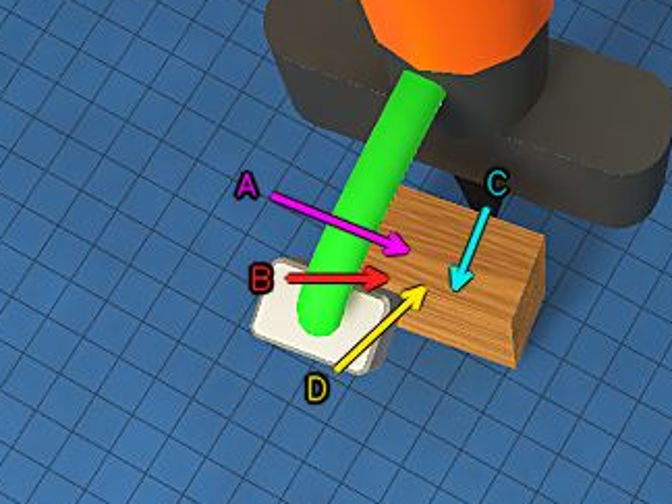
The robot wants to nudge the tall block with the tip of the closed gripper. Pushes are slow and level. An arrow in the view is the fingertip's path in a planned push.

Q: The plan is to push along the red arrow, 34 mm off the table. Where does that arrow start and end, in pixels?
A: From (289, 278) to (383, 278)

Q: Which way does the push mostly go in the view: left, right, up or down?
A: right

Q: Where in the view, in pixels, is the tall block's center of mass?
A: (448, 276)

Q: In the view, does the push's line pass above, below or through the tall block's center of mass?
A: Through it

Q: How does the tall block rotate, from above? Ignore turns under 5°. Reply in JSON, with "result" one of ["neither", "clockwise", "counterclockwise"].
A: {"result": "neither"}
